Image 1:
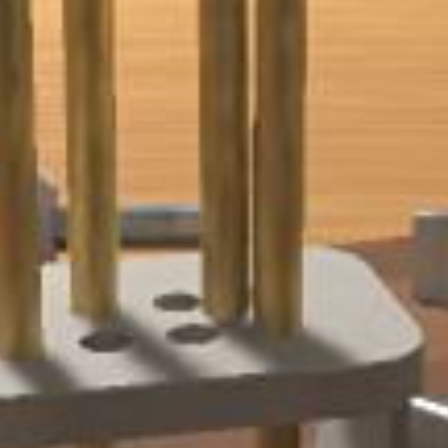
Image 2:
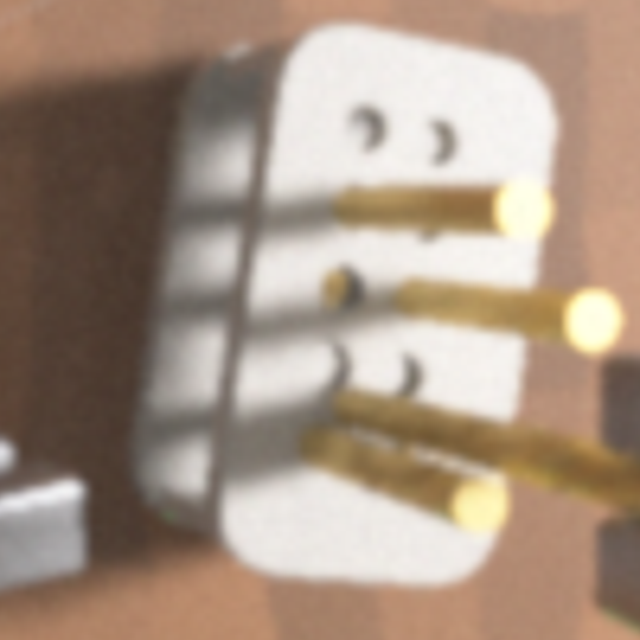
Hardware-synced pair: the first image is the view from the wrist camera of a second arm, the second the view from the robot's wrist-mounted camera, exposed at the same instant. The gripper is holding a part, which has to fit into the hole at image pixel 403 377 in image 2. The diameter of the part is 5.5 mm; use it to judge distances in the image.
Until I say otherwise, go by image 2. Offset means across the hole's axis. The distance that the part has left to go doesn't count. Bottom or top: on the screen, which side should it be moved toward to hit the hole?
top
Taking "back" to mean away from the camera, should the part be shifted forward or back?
back
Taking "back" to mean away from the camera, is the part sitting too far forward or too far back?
too far forward
